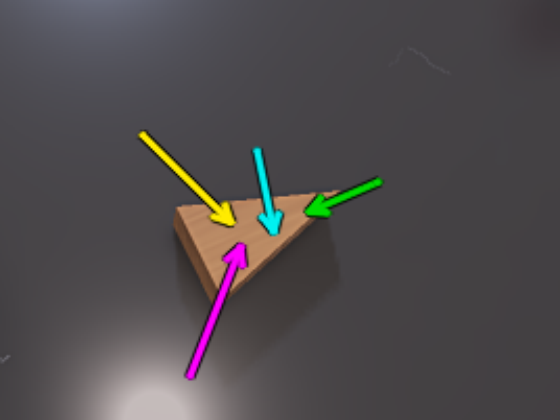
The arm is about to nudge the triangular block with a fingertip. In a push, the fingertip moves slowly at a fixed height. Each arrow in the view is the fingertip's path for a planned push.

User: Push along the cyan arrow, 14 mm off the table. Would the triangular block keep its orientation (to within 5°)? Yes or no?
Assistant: No
